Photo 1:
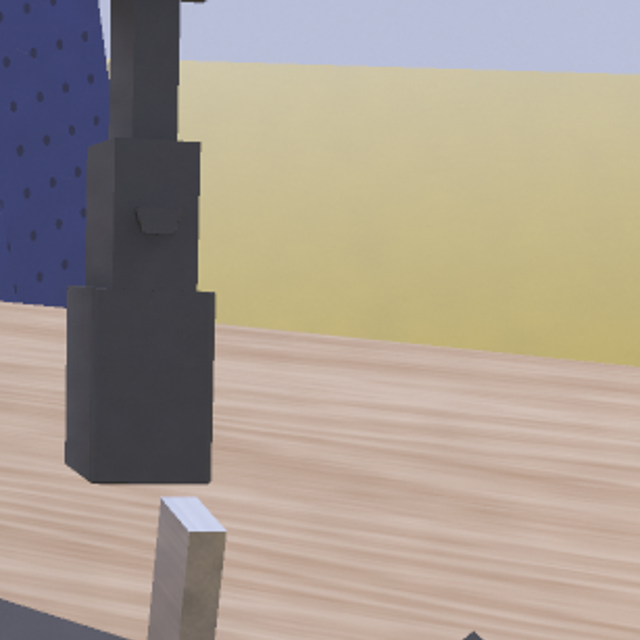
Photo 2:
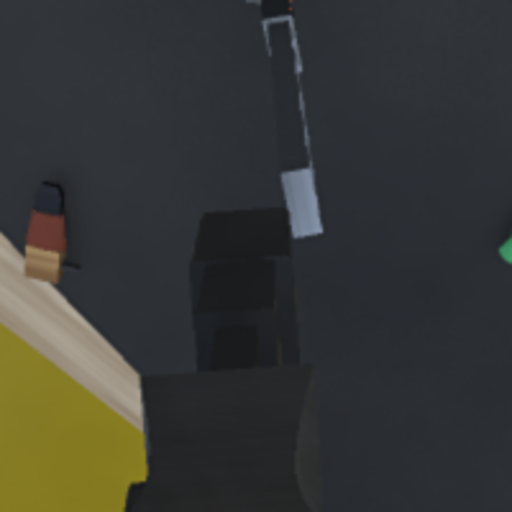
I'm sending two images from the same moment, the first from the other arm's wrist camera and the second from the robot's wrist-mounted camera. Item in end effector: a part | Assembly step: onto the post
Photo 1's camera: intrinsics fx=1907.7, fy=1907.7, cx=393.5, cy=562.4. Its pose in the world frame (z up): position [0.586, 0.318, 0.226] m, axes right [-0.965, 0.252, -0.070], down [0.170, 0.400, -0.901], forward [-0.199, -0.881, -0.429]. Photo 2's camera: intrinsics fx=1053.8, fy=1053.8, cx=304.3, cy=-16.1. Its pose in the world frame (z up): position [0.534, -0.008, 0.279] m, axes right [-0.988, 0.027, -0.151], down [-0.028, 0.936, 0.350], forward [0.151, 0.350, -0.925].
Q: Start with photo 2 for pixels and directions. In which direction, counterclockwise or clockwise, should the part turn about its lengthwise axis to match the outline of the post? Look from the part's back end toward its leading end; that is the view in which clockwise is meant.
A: Counterclockwise
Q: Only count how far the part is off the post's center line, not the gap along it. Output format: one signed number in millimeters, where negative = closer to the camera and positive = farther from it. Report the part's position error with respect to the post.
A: 8.0
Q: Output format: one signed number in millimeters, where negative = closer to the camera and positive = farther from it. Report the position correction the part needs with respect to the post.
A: -8.0
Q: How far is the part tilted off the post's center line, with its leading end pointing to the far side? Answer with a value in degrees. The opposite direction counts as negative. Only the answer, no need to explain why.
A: 13
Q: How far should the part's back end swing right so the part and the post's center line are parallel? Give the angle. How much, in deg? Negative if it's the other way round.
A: 2
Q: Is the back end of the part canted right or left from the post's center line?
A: Left
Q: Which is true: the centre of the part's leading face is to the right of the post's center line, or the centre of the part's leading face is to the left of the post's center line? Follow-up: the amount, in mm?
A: 9.5 mm left
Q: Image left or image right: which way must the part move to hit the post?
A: Image right
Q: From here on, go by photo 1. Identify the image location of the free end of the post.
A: (193,514)
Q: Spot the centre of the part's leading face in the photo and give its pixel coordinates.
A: (135,474)
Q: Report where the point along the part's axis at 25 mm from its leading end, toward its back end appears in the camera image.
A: (139,270)
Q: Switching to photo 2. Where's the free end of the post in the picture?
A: (301,203)
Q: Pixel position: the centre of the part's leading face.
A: (249,275)
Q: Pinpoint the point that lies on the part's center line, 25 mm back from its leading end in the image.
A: (244,340)
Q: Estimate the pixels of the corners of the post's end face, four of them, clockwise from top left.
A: (280,173), (309,168), (322,232), (293,238)
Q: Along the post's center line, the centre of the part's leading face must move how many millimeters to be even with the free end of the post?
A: 7.9 mm
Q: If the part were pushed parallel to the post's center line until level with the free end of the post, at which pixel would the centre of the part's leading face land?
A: (249,248)
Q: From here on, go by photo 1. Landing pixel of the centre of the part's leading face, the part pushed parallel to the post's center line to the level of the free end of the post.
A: (130,534)
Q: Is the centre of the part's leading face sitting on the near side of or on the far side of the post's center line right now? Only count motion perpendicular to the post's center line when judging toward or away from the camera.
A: Near side
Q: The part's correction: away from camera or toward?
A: Away from the camera.
